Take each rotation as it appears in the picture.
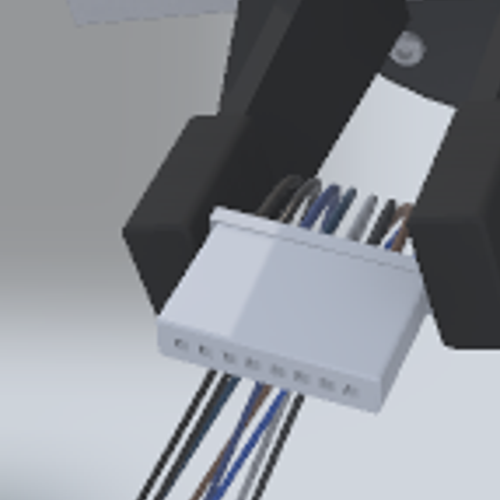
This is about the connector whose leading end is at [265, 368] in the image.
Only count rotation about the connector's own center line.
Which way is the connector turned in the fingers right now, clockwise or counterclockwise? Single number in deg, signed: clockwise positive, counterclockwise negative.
17
